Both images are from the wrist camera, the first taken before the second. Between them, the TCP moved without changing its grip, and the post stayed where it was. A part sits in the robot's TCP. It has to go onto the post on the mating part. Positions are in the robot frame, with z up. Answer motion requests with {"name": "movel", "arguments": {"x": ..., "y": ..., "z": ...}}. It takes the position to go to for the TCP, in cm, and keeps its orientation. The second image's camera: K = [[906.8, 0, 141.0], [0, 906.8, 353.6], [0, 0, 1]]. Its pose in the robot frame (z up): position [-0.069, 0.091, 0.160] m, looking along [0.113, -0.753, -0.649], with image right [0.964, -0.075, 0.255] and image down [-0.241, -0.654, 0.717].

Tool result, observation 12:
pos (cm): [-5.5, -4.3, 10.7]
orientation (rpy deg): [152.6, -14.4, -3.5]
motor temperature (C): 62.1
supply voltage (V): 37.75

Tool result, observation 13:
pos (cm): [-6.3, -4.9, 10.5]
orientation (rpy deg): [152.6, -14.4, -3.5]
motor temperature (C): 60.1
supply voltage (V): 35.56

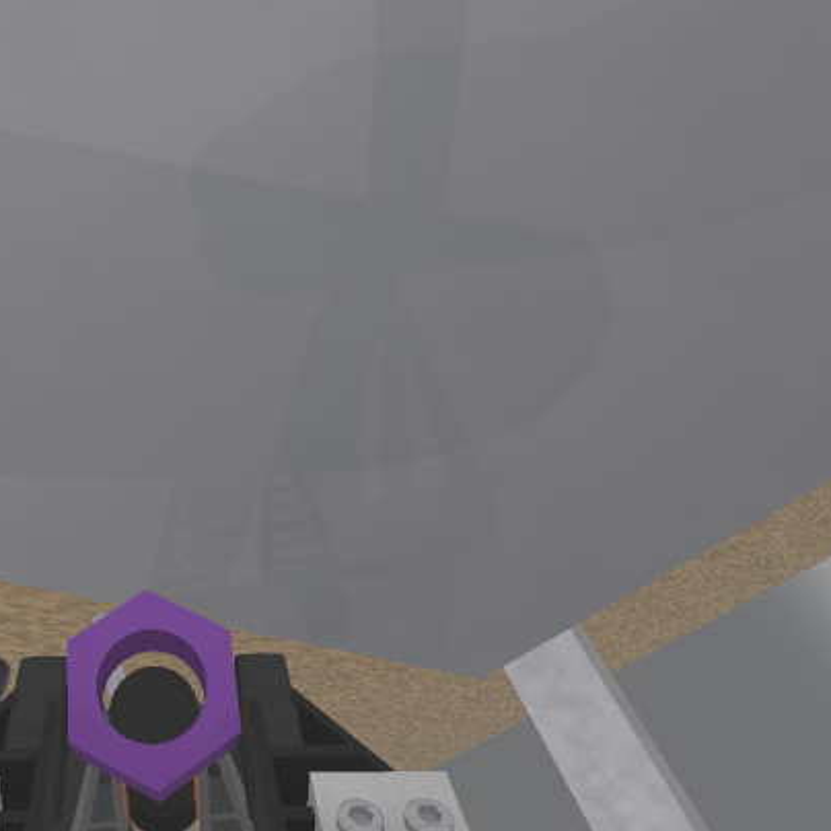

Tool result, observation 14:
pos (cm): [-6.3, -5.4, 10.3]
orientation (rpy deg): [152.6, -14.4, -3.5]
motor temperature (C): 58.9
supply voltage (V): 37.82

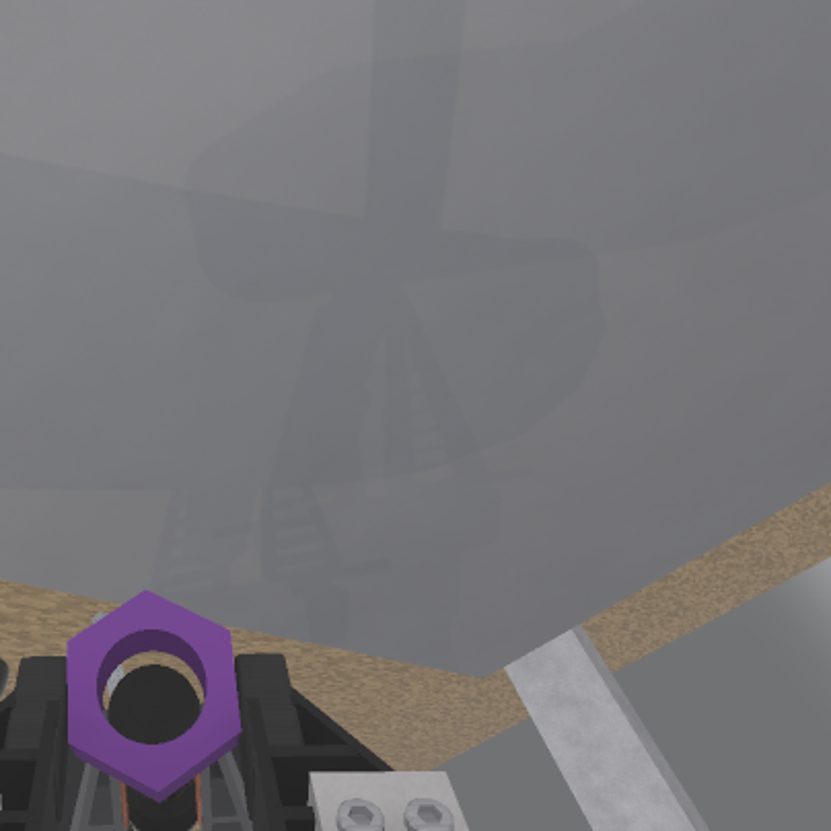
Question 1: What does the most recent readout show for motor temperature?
58.9 C

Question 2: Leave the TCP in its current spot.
{"name": "movel", "arguments": {"x": -6.3, "y": -5.4, "z": 10.3}}

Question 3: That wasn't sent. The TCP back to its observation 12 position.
{"name": "movel", "arguments": {"x": -5.5, "y": -4.3, "z": 10.7}}
